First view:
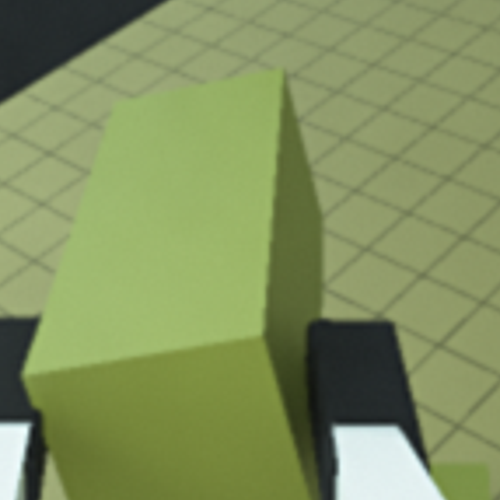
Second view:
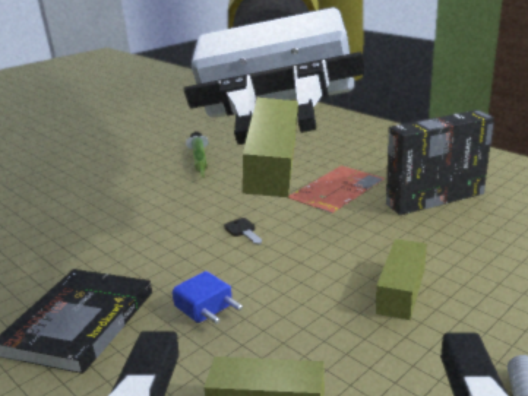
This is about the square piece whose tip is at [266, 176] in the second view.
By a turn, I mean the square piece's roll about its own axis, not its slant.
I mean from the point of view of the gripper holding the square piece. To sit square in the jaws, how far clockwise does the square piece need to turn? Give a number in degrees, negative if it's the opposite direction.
15
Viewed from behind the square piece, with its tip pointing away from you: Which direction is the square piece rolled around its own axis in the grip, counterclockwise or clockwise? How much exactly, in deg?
counterclockwise, 15°
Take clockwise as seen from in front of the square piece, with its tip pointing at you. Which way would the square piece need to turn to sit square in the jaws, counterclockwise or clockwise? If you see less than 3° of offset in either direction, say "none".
counterclockwise
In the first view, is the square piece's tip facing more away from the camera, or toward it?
away
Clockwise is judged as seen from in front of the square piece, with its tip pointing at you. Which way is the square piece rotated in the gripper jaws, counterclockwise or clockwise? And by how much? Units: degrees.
clockwise, 15°
